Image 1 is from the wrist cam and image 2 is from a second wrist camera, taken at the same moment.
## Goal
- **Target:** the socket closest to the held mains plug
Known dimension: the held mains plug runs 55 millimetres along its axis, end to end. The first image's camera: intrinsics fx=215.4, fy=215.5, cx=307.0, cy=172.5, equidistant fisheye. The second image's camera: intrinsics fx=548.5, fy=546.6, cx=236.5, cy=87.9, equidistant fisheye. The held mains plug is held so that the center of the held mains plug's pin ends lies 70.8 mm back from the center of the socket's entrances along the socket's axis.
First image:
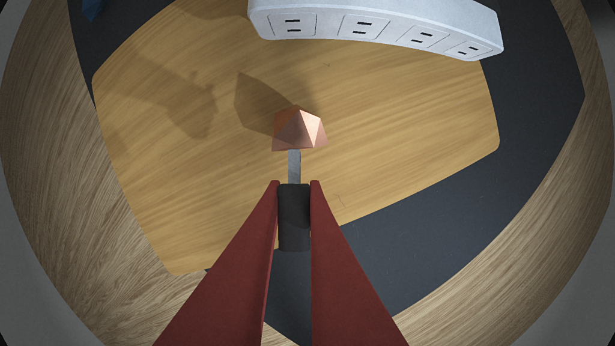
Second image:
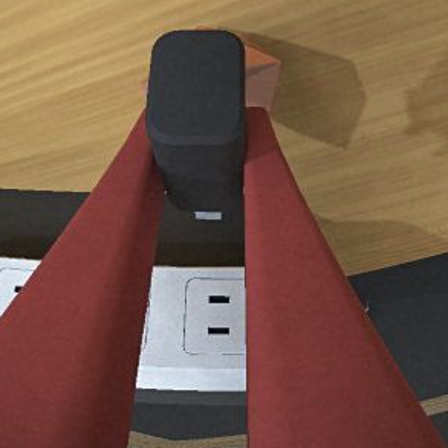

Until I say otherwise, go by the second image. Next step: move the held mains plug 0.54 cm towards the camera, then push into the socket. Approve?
No. Swing the held mains plug's rear end 14° away from the camera, pivoting on its tip. Then make that move, and slide it straight in.
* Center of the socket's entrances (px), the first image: x=293, y=25
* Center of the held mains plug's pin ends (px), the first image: x=294, y=150
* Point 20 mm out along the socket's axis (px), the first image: x=293, y=58
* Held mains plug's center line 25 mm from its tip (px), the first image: x=294, y=195
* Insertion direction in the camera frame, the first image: [-0.01, -0.98, -0.22]
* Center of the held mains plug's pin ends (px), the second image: x=209, y=193
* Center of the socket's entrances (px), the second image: x=218, y=315
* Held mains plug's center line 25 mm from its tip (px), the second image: x=204, y=153
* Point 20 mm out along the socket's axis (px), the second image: x=216, y=292
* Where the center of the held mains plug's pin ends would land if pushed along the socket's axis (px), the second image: x=218, y=301
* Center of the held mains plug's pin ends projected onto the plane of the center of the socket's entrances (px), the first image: x=294, y=29
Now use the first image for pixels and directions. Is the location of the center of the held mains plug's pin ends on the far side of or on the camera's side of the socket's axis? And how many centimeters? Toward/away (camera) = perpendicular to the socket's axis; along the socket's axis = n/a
Far side, 0.54 cm
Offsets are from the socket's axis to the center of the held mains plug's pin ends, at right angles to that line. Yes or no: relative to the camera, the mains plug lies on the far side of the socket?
Yes
